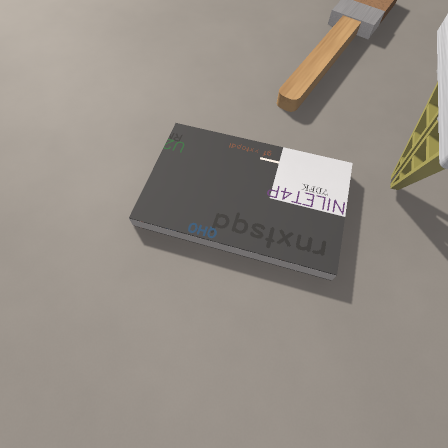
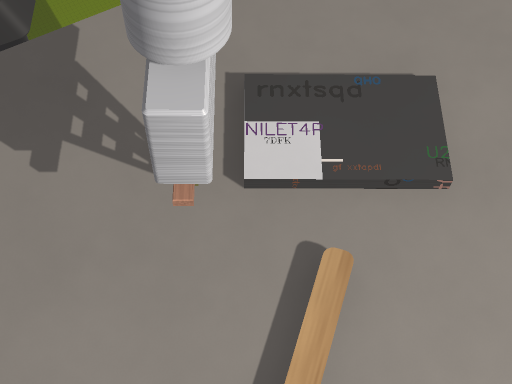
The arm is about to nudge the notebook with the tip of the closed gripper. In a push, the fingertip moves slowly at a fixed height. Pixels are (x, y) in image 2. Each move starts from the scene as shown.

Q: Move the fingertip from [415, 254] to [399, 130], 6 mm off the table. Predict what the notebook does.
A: It slides, and turns counterclockwise by about 25° (seen from above).

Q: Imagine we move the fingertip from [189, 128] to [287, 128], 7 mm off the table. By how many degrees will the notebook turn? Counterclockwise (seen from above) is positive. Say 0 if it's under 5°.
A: 0

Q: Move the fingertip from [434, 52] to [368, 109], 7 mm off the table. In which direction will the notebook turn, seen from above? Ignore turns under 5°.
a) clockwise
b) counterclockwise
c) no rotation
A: a

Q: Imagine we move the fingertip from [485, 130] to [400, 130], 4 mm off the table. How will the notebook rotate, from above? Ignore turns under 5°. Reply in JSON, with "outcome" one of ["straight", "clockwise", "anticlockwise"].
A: {"outcome": "straight"}

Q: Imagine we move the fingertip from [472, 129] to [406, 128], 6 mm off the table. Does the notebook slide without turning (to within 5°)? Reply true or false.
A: true

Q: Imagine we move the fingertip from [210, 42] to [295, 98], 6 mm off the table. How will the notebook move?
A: It slides, and turns counterclockwise by about 15° (seen from above).

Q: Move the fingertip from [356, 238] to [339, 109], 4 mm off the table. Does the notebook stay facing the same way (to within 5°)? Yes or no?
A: Yes

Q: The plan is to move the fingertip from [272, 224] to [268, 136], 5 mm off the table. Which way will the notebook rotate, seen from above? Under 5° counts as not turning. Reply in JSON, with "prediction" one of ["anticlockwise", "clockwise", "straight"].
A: {"prediction": "clockwise"}

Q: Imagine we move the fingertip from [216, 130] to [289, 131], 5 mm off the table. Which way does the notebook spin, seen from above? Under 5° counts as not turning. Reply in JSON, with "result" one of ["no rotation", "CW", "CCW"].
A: {"result": "no rotation"}

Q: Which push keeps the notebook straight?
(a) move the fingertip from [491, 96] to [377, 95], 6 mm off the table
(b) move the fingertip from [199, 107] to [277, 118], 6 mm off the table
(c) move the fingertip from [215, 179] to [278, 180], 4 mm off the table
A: (b)

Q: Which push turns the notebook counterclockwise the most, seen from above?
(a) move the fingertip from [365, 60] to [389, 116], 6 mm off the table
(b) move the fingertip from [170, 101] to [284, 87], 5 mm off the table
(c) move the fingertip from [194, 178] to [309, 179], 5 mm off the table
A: (c)
